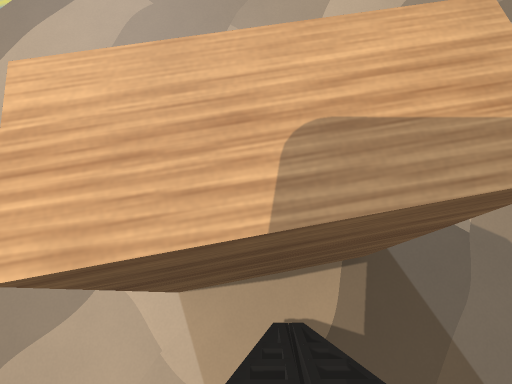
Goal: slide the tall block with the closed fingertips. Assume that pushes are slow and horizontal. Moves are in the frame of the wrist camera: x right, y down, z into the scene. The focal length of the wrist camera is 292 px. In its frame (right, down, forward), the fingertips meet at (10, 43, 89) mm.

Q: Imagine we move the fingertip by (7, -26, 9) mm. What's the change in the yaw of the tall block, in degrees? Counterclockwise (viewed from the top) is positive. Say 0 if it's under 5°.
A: 19

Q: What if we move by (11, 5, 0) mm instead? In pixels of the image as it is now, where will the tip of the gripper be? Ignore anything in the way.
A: (325, 351)
